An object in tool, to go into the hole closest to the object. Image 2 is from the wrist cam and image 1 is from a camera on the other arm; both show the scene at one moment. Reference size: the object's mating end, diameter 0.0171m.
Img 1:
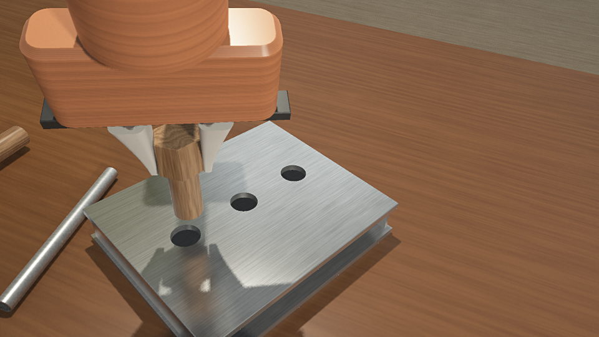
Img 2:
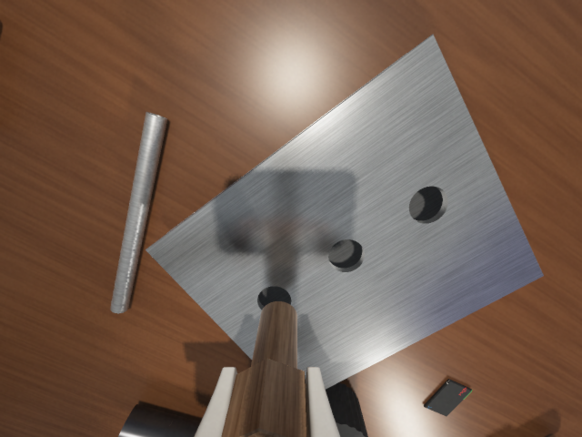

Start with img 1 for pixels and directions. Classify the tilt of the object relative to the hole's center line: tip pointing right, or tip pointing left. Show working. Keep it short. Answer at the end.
Tip at [188, 210]
50 mm back along its center line: [178, 144]
If it were straight, that would be at [180, 141]
The difference has a component of 2.8 px left
At about 1.98 px/mm, that's 2.8 / 1.98 = 1.4 mm
Its back end leans asin(1.4 / 50) = 2° that way, so its tip points right
Final answer: Right

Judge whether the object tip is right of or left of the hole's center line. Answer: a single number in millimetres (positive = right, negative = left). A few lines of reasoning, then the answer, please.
Tip at [188, 210], hole at [185, 235]
Gap along the axis ≈ 16.5 mm
Pushed straight in, it lands at [191, 230]
Its miss has a component of 6.3 px right
Scale that way ≈ 1.7 px/mm
Offset = 6.3 / 1.7 = 3.7 mm
Final answer: +3.7

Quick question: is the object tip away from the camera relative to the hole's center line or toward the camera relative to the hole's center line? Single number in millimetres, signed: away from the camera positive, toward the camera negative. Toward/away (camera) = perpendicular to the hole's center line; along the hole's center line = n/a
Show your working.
Img 1: tip at [188, 210], hole at [185, 235]
Img 2: tip at [279, 314], hole at [274, 301]
Let g be the gap along the axis, d the offset away from img 1's camera, and s the offset to the right in img 1
s ≈ 3.7 mm
In img 1 it looks 13.9 mm out along the axis: 0.69 g + 0.72 d - 0.01 s = 13.9
In img 2 it looks 5.9 mm out along the axis: 0.57 g - 0.8 d - 0.17 s = 5.9
Solving: g = 16.5 mm, d = 3.6 mm
Final answer: +3.6

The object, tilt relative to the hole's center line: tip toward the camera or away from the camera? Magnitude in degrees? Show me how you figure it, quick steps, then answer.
If it were straight, the object would be seen about 46° from end-on
It's seen about 44° from end-on
Its back end leans 46 - 44 = 2° toward the camera, so its tip points away from the camera
Final answer: Away, 2 degrees

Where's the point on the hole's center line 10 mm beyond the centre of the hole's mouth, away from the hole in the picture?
[184, 223]

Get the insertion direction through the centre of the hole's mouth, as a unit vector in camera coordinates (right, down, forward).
[-0.06, 0.77, 0.63]

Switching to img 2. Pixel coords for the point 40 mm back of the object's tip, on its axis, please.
[271, 398]

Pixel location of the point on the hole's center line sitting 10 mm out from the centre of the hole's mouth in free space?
[273, 312]

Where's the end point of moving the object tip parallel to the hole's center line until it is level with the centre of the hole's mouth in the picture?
[280, 294]
